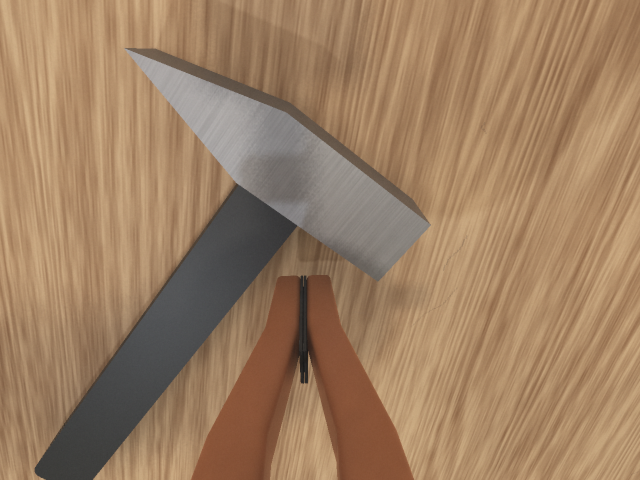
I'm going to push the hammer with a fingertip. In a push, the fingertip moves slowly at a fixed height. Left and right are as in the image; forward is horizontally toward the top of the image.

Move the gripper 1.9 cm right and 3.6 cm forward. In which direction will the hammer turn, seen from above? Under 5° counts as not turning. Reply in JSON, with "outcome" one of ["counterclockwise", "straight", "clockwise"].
{"outcome": "counterclockwise"}

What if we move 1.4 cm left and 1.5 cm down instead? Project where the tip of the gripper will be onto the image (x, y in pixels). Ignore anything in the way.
(266, 270)

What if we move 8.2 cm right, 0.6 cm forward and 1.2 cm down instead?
(535, 255)
